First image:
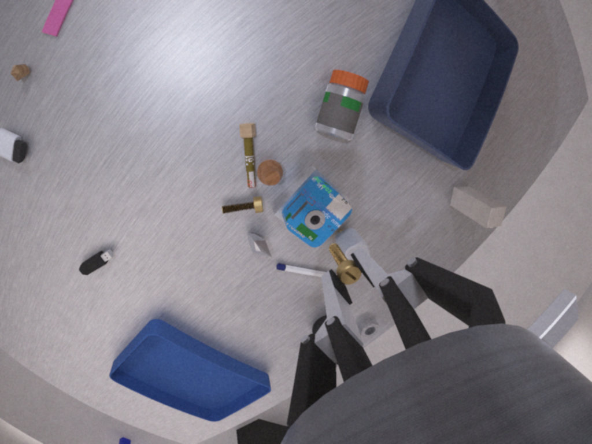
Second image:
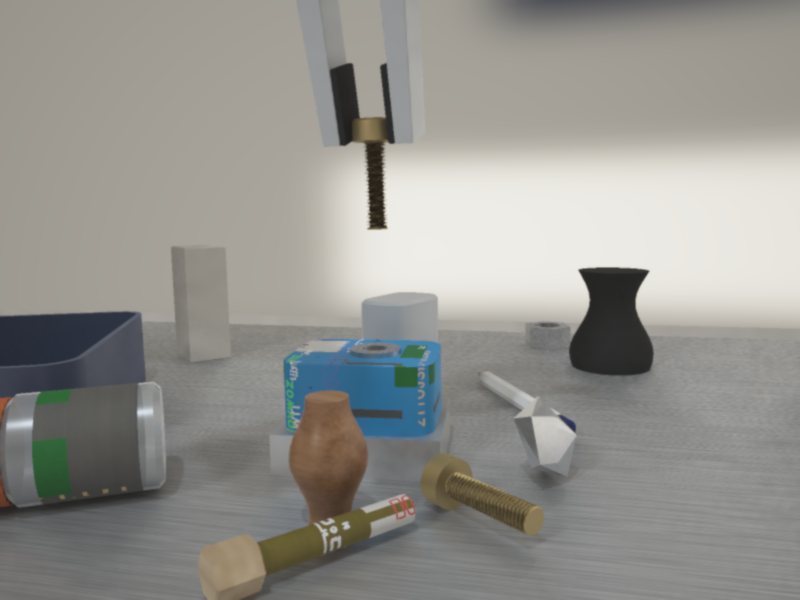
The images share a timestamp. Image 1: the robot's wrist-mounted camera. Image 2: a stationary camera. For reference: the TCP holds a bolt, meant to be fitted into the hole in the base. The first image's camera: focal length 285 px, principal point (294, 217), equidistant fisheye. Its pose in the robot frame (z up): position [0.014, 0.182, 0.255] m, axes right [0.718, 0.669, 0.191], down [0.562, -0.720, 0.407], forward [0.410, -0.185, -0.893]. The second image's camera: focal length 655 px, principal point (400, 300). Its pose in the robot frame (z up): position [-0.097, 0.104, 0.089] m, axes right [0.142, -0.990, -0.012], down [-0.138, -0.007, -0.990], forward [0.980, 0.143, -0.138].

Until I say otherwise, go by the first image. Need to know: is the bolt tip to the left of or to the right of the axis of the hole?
Right
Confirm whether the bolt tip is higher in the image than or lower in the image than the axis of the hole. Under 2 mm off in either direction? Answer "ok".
Lower
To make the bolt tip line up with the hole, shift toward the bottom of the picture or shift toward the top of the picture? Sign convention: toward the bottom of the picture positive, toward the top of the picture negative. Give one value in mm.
-3.9
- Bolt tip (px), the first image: (333, 247)
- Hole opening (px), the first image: (315, 220)
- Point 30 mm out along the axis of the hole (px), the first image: (325, 236)
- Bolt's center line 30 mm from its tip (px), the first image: (347, 269)
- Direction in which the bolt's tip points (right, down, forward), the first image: [-0.18, -0.38, 0.91]
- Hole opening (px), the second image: (375, 348)
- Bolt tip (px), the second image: (377, 229)
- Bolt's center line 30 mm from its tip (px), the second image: (374, 142)
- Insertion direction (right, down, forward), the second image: [0.01, 0.99, 0.14]
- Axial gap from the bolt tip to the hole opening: 41.9 mm
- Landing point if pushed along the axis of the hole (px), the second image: (379, 345)
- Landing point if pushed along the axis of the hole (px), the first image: (318, 223)
